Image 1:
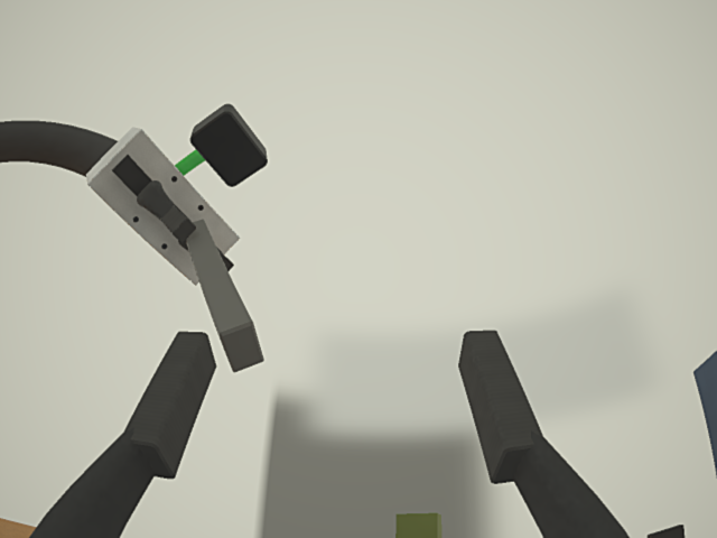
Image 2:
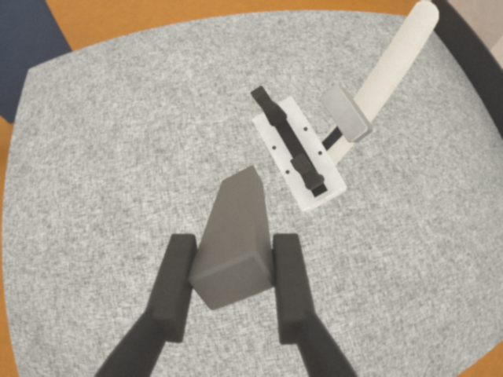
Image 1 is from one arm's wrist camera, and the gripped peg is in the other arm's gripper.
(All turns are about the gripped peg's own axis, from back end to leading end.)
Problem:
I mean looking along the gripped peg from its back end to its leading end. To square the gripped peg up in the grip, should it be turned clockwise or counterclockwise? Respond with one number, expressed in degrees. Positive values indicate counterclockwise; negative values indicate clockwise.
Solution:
-27

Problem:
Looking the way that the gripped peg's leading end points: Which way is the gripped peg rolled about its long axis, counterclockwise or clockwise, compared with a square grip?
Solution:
Counterclockwise

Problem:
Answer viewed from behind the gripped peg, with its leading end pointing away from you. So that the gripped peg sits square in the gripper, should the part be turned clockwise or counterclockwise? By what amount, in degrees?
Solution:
Clockwise, 27 degrees
